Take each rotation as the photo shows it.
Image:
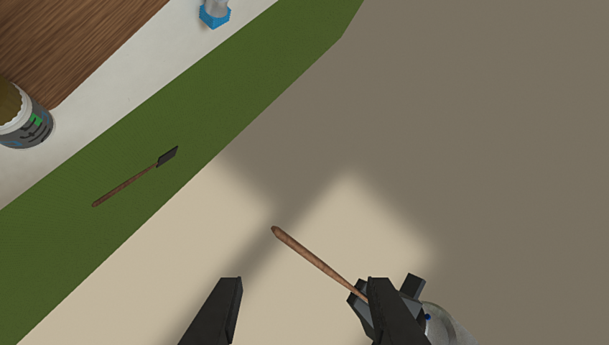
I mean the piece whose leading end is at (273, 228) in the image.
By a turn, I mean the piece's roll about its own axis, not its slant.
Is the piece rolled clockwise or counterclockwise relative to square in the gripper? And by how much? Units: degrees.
15° clockwise
